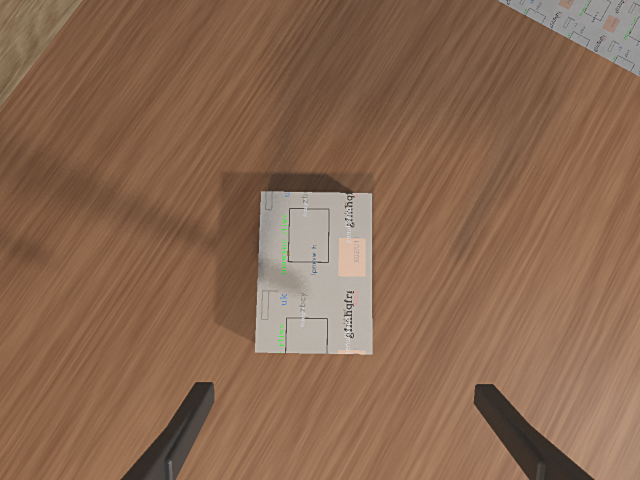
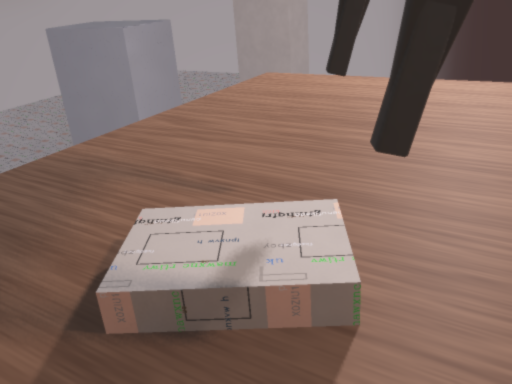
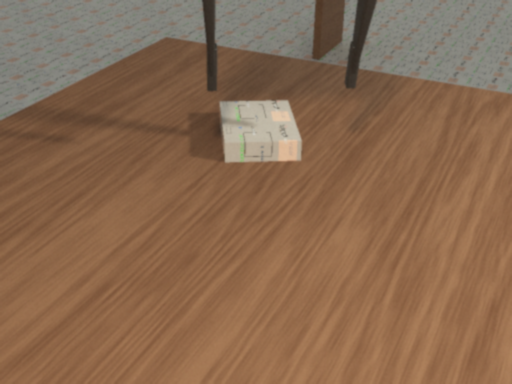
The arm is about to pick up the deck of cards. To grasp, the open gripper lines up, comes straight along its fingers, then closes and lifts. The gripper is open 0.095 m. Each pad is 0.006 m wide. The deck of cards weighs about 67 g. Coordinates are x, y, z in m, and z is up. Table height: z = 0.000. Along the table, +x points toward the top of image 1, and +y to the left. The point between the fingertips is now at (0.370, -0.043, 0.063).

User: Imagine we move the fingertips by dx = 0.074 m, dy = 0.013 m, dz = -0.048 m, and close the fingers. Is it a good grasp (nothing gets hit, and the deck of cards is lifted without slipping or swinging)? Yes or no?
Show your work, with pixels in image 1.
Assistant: Open fingertips: (222, 216) and (399, 218)
Their height above the table: 0.015 m
Way in: clear.
The fingers overlap it by 0.003 m from their tips.
Width at the pads: 0.059 m
Once gripped, the pads press on it head-on.
Weight: about 67 g
Center of mass: (315, 270)
The pads can hold that.
Answer: Yes

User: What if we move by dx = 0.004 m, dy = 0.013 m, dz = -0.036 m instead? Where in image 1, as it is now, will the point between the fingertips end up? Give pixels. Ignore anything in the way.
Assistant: (310, 358)

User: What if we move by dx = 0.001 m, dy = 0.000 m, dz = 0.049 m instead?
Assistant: (362, 468)

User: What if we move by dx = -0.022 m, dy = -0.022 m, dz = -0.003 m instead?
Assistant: (404, 451)

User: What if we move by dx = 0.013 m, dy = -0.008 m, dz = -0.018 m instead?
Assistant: (358, 346)

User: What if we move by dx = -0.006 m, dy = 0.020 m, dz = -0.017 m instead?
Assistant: (293, 394)
